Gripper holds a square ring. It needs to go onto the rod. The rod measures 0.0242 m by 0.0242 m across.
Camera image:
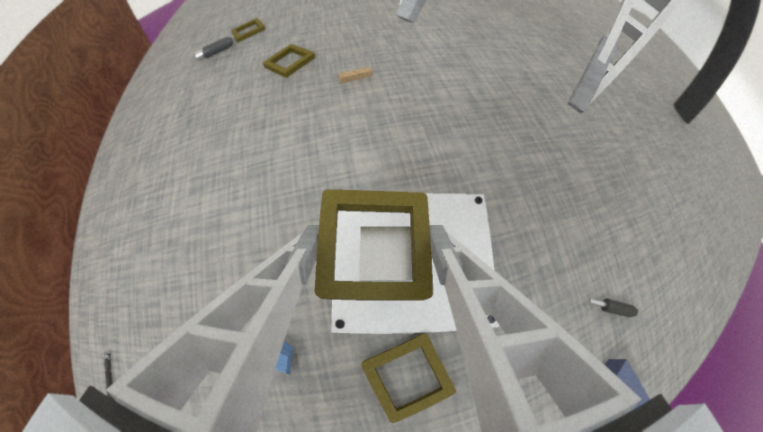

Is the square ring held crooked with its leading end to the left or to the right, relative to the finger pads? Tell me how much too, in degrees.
Left, 4°
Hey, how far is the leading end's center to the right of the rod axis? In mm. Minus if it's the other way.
-6
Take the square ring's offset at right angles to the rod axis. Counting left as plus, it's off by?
6 mm
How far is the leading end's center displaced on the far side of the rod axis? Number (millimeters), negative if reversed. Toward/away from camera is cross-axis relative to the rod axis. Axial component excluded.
0
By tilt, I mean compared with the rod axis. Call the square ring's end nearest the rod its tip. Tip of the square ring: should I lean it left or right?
Right.
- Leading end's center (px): [373, 246]
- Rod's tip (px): [387, 252]
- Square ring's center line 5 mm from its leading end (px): [374, 243]
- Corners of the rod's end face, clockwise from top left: [360, 226], [414, 226], [416, 279], [359, 279]
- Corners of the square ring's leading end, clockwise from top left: [324, 197], [423, 200], [428, 300], [317, 298]
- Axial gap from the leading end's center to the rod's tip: 9 mm
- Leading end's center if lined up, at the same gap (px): [388, 246]
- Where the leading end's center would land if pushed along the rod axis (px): [374, 253]
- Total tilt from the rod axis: 4°
